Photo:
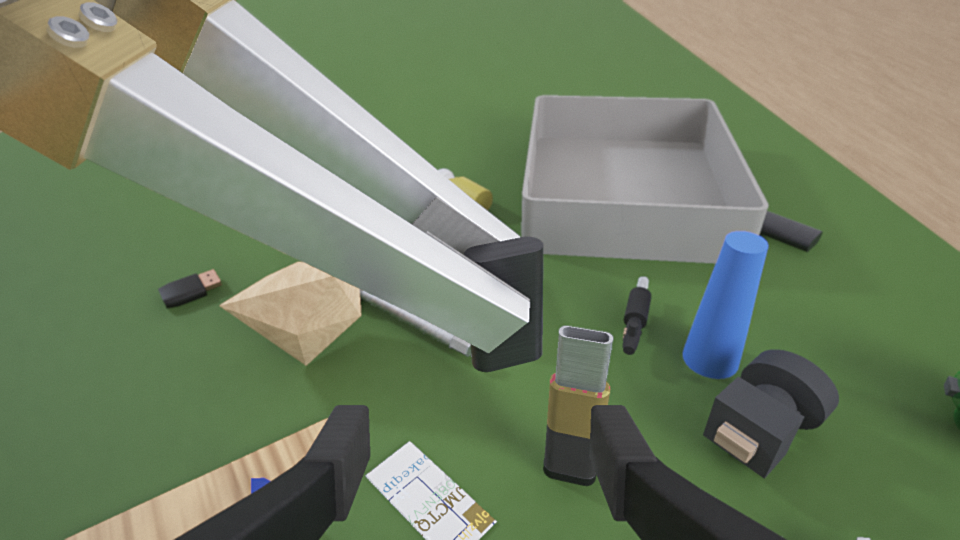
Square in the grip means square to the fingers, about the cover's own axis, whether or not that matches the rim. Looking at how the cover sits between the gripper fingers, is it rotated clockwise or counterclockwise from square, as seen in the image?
Counterclockwise
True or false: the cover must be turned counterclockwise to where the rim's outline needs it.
False
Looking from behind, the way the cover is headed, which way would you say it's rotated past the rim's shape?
Counterclockwise.
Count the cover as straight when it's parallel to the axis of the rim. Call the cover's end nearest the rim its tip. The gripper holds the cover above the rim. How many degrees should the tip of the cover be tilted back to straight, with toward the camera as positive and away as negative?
-6°
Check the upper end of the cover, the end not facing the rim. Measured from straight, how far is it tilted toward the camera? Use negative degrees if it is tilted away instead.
-6°
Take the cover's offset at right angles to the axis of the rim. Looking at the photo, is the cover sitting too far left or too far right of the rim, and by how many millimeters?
Too far left, 22.7 mm
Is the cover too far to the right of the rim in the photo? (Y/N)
N
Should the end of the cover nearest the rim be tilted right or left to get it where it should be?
left
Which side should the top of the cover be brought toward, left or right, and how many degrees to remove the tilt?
Right, 2°
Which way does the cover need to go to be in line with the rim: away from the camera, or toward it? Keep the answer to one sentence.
It needs to go away from the camera.
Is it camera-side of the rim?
Yes.
